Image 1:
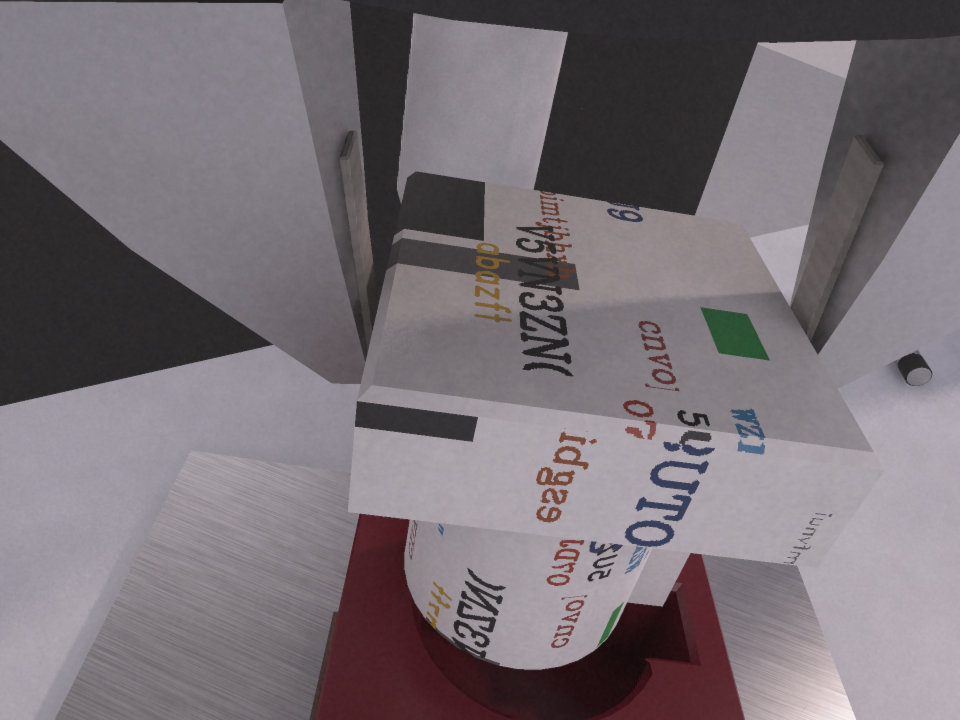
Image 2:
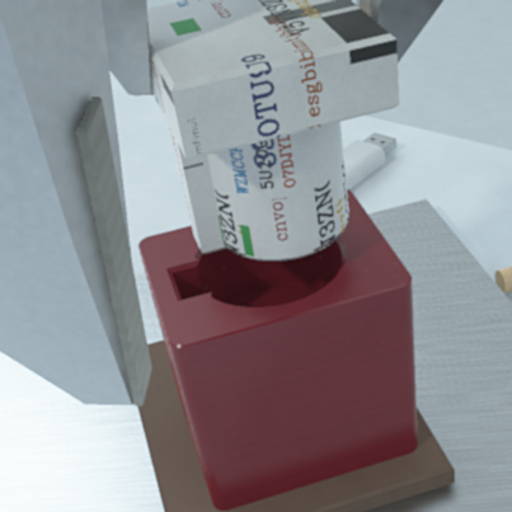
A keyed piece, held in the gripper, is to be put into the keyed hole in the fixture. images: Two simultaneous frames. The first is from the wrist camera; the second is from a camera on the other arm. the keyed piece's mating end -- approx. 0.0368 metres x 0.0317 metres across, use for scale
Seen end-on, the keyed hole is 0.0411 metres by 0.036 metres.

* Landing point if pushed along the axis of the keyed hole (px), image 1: (504, 602)
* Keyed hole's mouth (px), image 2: (268, 259)
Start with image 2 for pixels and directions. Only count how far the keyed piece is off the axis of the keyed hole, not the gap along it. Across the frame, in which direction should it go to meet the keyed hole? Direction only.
left
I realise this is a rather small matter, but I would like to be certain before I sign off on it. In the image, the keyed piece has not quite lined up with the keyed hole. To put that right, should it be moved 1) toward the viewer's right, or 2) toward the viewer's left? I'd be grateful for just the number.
2
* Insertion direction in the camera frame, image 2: [0.09, 0.73, 0.67]
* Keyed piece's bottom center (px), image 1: (513, 570)
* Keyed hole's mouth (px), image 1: (537, 602)
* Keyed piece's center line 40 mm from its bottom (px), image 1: (581, 349)
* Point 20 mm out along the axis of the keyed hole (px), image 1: (567, 513)
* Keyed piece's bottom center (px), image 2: (283, 225)
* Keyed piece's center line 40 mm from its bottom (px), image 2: (259, 62)
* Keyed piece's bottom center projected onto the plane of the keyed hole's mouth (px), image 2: (287, 252)
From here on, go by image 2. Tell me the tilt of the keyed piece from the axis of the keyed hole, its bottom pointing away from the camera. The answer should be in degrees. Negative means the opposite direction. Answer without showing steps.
-1
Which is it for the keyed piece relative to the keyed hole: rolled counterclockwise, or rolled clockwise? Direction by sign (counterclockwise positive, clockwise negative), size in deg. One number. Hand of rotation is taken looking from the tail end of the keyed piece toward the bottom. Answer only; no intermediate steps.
1
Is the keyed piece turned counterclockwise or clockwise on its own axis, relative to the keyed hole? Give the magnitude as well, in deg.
Counterclockwise, 1°
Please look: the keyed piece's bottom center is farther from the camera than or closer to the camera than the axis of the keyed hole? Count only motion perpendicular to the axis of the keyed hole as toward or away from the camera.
Farther
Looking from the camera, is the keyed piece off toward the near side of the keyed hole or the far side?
Far side
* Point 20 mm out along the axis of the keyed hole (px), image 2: (256, 186)
